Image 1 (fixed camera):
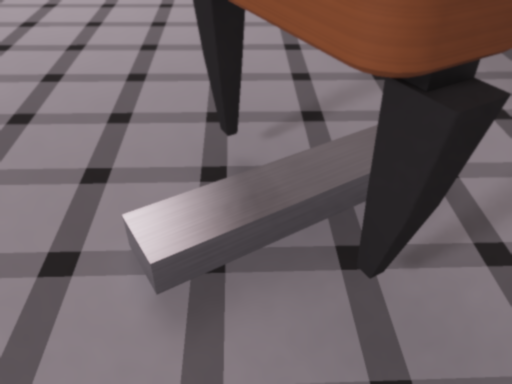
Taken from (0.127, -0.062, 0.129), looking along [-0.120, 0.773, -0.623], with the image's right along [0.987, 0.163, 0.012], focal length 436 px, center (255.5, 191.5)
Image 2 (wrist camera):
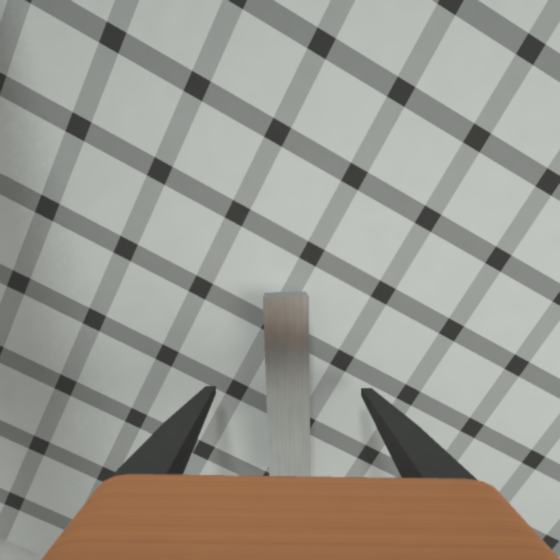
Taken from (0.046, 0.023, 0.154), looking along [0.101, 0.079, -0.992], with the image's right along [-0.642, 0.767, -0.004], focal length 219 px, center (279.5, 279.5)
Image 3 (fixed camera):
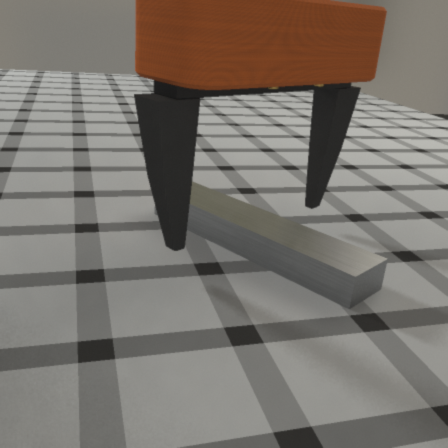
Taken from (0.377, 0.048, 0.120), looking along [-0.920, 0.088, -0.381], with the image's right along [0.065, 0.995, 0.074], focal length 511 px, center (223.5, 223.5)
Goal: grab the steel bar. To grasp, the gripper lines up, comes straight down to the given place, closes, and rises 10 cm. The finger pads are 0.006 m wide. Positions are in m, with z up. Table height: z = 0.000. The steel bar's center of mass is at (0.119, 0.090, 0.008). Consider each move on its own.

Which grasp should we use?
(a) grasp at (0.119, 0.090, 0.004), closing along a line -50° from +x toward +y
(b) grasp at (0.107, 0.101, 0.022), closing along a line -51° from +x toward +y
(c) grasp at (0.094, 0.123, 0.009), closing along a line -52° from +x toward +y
(a)
